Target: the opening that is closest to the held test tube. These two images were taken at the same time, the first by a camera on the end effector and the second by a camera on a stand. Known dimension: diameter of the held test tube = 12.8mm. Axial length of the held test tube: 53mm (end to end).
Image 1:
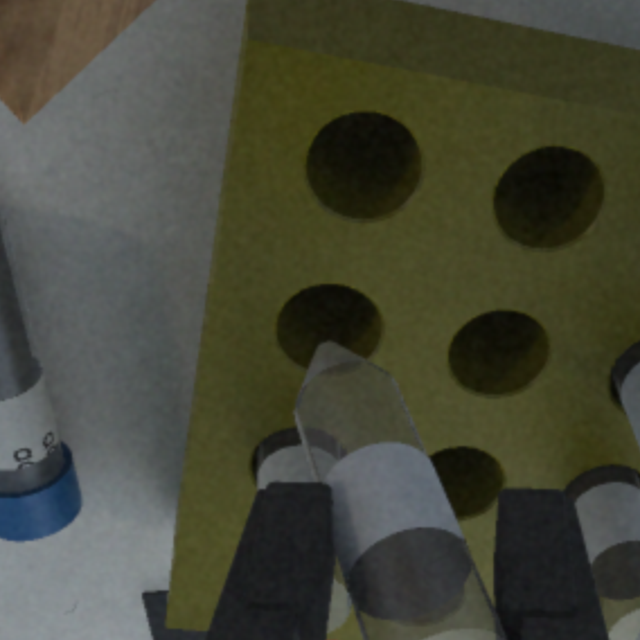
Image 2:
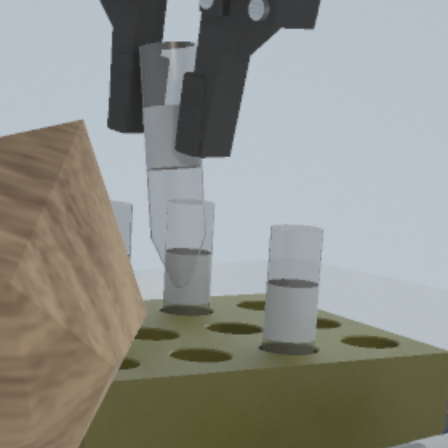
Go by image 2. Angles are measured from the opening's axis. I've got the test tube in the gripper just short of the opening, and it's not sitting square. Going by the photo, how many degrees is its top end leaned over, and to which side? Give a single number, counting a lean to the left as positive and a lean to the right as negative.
6°

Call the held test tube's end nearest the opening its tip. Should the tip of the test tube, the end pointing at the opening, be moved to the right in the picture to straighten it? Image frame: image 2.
No

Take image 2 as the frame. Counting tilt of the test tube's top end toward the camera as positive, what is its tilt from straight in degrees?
-8°

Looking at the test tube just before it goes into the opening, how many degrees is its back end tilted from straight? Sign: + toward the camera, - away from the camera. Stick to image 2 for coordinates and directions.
-8°

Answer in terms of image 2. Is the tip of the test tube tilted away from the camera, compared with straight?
No

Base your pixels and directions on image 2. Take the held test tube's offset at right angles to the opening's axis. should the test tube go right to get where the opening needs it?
yes

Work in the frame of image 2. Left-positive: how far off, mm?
5 mm

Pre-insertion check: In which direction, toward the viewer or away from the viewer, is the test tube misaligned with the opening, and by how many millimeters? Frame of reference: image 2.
Toward the viewer, 6 mm

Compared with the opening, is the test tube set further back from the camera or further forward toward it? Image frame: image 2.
Further forward
